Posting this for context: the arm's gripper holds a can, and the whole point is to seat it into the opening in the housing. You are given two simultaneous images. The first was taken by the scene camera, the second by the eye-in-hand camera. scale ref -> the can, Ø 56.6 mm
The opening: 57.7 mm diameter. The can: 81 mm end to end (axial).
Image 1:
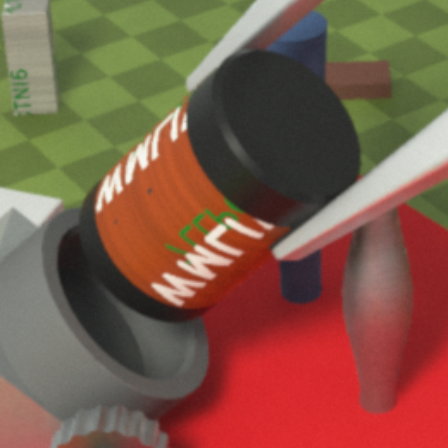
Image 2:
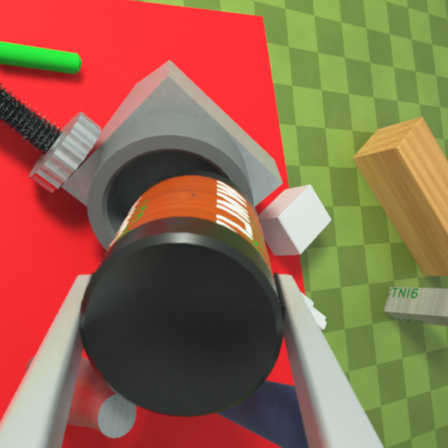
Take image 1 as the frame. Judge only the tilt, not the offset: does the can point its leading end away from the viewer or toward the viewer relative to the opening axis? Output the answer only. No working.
away
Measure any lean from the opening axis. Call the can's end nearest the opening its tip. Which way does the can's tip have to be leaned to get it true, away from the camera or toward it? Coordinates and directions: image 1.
Toward
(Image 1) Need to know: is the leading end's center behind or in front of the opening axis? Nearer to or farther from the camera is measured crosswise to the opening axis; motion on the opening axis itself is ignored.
behind
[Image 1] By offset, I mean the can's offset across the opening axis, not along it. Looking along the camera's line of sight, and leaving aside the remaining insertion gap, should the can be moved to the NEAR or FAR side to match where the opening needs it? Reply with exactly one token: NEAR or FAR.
NEAR
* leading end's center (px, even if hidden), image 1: (150, 249)
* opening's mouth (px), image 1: (127, 300)
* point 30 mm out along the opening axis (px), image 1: (190, 250)
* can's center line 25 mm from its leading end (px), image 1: (191, 212)
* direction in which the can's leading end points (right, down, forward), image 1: [-0.62, 0.55, 0.56]
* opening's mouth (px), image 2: (170, 211)
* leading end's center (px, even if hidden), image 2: (193, 233)
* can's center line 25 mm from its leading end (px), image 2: (190, 255)
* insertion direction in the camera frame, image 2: [0.01, -0.48, 0.87]
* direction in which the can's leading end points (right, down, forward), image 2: [0.07, -0.26, 0.96]
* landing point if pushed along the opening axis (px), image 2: (193, 215)
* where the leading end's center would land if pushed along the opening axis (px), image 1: (119, 274)
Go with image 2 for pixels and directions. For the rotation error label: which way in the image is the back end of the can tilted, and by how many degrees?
Left, 4°
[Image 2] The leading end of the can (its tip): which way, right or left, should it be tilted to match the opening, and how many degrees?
Left, 4°
